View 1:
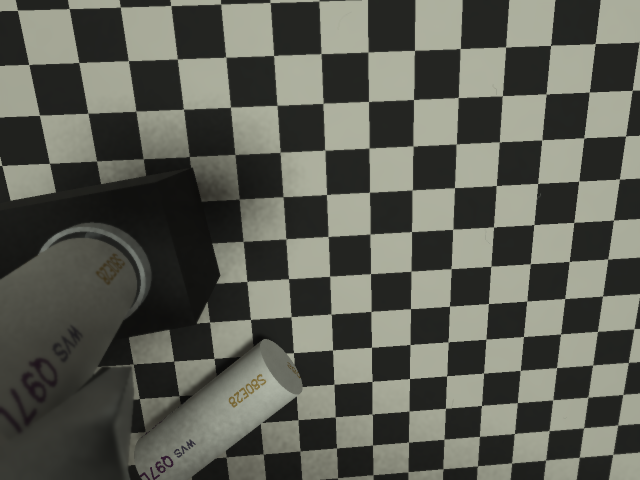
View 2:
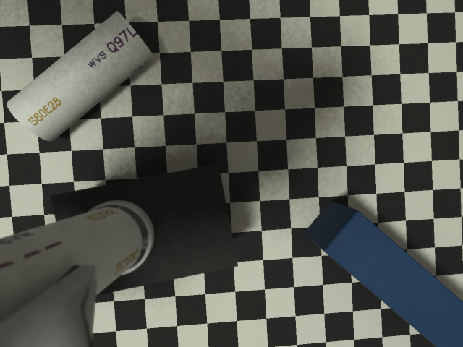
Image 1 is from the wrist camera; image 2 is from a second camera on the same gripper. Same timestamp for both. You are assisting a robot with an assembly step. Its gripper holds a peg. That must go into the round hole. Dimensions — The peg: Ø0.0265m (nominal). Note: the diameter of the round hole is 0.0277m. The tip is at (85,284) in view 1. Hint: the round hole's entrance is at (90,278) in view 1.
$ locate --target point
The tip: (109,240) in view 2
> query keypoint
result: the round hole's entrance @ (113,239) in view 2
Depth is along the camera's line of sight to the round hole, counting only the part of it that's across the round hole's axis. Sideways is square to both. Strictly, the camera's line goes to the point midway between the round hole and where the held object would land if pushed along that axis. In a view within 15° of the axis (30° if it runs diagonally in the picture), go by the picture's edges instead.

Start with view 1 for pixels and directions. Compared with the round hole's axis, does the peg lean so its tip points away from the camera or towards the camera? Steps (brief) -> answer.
If it were straight, the peg would be seen about 32° from end-on
It's seen about 26° from end-on
Its rear end leans 32 - 26 = 6° towards the camera, so its tip points away from the camera
Final answer: away
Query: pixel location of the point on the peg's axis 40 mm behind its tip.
(16,358)
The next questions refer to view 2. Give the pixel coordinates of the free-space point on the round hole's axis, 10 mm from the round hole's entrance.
(104,245)
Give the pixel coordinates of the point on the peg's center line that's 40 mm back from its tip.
(34,280)
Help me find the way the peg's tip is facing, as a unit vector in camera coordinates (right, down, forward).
[0.09, -0.04, 1.00]
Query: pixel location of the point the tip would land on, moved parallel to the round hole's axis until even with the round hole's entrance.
(112,238)
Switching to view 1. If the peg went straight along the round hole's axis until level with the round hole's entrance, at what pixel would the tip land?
(92,279)
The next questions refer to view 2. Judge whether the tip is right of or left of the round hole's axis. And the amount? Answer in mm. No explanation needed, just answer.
left, 0.4 mm
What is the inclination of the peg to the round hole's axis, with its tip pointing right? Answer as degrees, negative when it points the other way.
+8
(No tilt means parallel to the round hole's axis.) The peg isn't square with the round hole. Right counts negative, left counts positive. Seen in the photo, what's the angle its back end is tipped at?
8°
